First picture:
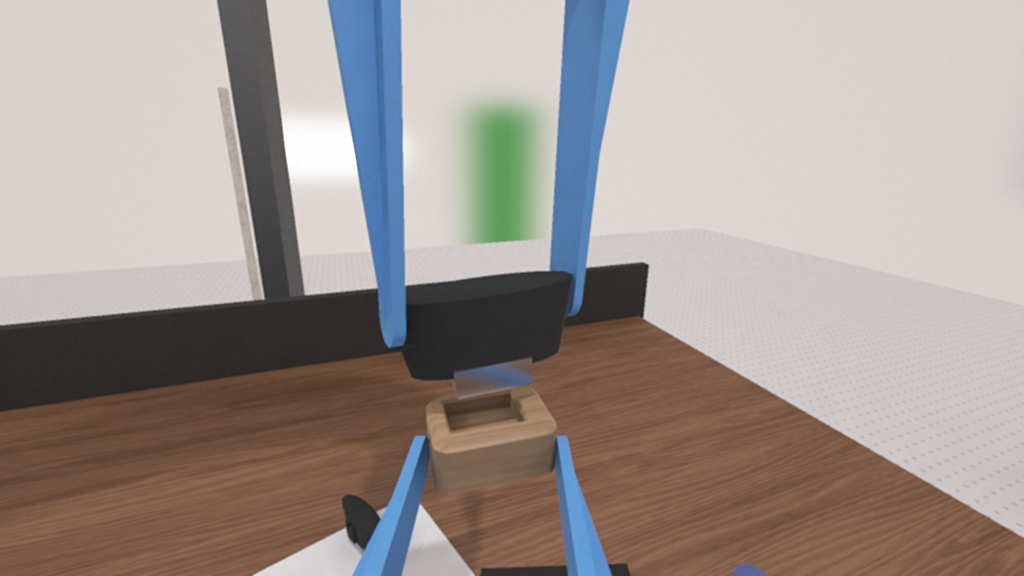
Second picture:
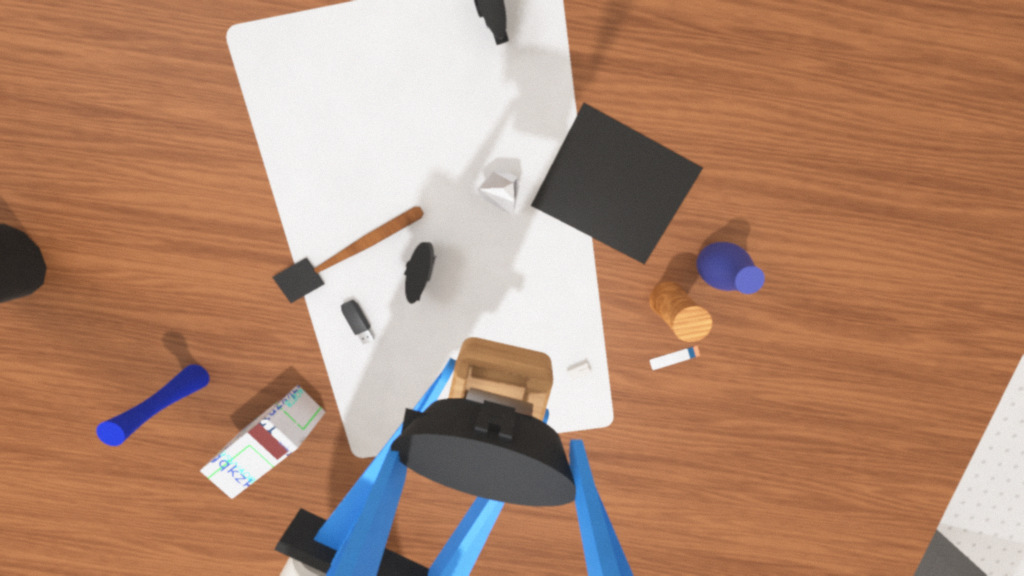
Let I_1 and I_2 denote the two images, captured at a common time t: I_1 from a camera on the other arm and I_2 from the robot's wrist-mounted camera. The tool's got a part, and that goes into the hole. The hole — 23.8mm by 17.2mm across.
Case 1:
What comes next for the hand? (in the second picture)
Tilt the part's tail end 3 degrees right, pivoting on its leading end. Move the part 1.8 mm left and 1.9 mm toward the camera. Then slide it straight in.
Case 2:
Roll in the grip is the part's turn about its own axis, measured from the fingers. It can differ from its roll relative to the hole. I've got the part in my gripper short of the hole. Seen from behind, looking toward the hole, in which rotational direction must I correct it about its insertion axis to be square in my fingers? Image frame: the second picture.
Counter-clockwise
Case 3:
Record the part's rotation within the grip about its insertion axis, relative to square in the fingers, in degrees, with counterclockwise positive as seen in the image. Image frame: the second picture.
-14°
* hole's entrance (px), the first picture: (482, 410)
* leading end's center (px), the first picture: (489, 378)
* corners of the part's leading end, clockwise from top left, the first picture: (450, 372), (515, 360), (530, 384), (458, 399)
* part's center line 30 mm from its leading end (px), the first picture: (482, 289)
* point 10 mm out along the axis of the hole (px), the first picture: (482, 383)
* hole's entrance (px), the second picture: (495, 391)
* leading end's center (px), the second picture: (496, 414)
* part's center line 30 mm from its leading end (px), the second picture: (484, 468)
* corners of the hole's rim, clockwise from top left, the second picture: (470, 365), (529, 379), (519, 416), (461, 403)
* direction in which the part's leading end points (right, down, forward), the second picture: [0.09, -0.25, 0.97]
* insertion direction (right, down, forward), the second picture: [0.03, -0.26, 0.96]
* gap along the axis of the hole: 12.4 mm
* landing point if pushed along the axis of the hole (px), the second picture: (499, 396)
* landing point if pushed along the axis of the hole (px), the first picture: (489, 412)
